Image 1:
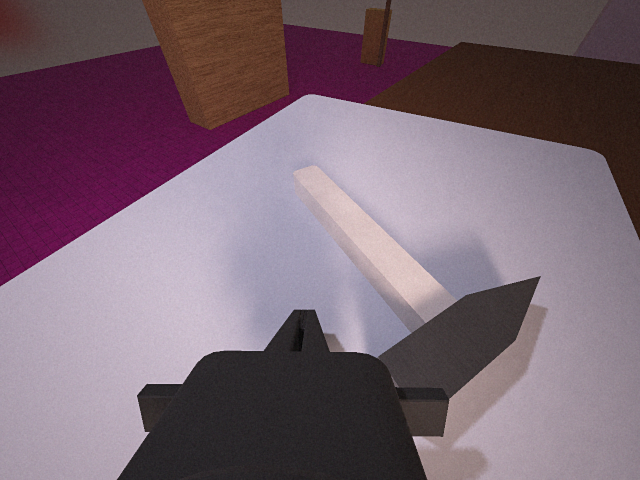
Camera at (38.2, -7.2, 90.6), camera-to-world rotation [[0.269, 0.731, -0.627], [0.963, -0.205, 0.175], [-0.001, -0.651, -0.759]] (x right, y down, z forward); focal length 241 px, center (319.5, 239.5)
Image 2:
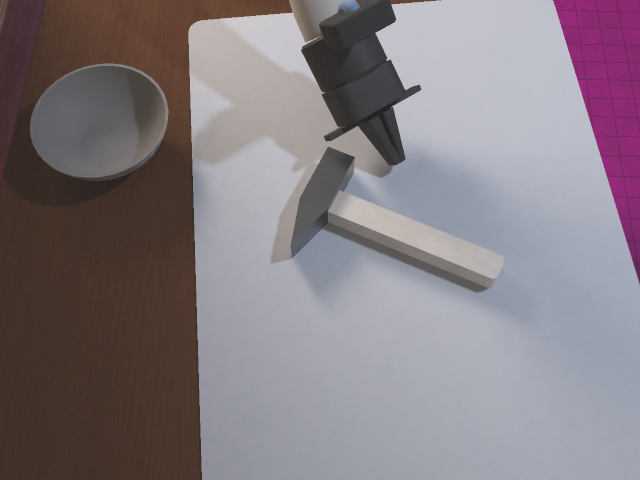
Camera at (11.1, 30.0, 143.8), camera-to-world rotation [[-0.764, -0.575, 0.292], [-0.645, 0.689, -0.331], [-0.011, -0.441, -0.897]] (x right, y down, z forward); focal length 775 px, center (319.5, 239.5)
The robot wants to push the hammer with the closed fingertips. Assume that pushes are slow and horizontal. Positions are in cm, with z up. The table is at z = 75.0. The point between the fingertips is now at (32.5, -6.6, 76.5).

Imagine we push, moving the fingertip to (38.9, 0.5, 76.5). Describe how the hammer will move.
It slides, and turns counterclockwise by about 45° (seen from above).

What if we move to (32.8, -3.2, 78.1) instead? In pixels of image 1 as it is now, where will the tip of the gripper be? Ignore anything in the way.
(362, 298)

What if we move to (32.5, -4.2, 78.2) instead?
(344, 298)

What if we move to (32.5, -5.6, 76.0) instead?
(320, 321)
